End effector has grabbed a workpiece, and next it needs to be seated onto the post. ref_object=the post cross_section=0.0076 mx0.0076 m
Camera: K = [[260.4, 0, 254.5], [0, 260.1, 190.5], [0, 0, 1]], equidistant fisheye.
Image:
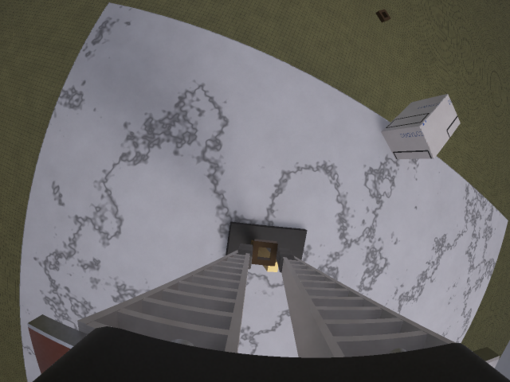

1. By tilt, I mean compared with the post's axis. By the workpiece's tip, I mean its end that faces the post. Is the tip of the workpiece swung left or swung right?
It's swung right.

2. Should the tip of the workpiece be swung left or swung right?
It should be swung left.

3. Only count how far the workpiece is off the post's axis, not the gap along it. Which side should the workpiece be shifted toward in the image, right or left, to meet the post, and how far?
Right, 9.2 mm

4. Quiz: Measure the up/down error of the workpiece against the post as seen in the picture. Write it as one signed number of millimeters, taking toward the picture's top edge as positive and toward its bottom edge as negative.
+15.6 mm

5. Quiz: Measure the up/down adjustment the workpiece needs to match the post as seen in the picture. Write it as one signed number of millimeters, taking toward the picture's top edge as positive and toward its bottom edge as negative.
-15.6 mm

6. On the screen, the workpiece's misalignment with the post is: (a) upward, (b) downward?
(a) upward
